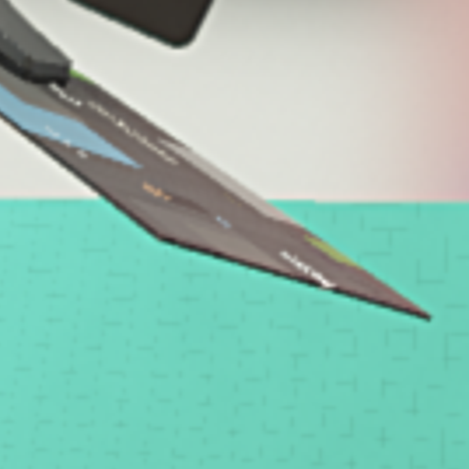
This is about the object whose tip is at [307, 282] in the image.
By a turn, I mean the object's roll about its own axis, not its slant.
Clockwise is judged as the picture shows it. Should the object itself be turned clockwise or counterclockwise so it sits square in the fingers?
counterclockwise

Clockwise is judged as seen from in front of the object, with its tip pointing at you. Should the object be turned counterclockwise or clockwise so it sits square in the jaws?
counterclockwise

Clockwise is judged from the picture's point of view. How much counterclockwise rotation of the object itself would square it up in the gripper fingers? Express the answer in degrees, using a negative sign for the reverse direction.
6

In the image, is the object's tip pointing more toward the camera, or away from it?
toward

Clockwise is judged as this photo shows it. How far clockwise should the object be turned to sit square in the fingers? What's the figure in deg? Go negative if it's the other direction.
-6
